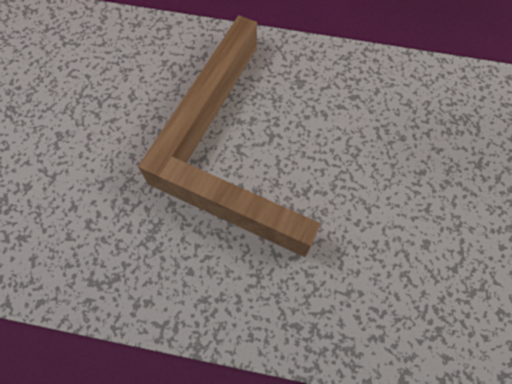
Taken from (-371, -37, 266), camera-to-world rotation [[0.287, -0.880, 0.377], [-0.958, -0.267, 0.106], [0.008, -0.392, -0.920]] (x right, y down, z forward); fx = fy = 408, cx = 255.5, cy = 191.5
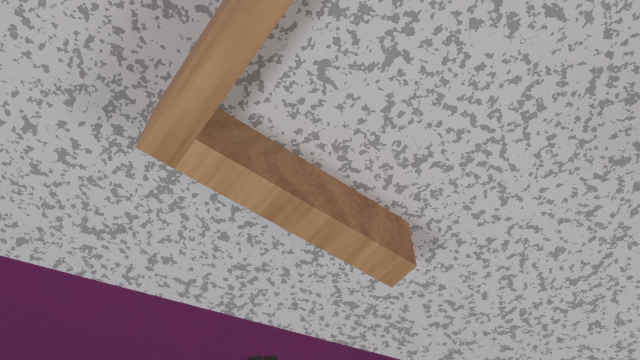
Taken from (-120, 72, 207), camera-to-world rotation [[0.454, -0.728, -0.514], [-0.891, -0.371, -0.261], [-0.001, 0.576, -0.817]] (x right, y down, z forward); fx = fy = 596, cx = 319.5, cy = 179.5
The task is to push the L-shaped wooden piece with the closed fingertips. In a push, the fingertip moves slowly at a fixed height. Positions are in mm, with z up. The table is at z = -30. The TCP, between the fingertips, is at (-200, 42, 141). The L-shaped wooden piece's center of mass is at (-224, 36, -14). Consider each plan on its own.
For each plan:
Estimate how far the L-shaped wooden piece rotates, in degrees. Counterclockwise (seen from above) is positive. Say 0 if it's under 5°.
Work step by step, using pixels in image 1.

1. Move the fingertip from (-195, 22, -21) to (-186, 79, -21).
Center of mass: (218, 142)
Path: (245, 122) to (184, 97)
Looking along the push, its line passes 30 mm right of the center of mass.
Pushing on the right turns it counterclockwise.
Answer: 16

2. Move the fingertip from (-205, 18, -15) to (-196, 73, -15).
Center of mass: (218, 142)
Path: (247, 129) to (187, 104)
Looking along the push, its line passes 22 mm right of the center of mass.
Pushing on the right turns it counterclockwise.
Answer: 11

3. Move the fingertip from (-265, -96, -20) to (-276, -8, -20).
Center of mass: (218, 142)
Path: (372, 239) to (251, 220)
Looking along the push, its line passes 57 mm left of the center of mass.
Pushing on the left turns it clockwise.
Answer: -12

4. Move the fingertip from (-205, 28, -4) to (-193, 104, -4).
Center of mass: (218, 142)
Path: (235, 118) to (149, 83)
Looking along the push, its line passes 20 mm right of the center of mass.
Pushing on the right turns it counterclockwise.
Answer: 18

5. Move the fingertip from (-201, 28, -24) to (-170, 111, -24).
Center of mass: (218, 142)
Path: (237, 128) to (157, 75)
Looking along the push, its line passes 24 mm right of the center of mass.
Pushing on the right turns it counterclockwise.
Answer: 25

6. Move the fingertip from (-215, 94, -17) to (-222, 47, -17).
Center of mass: (218, 142)
Path: (155, 117) to (205, 139)
The line of the push goes through the center of mass.
That leaves almost no lever to turn it.
Answer: 0
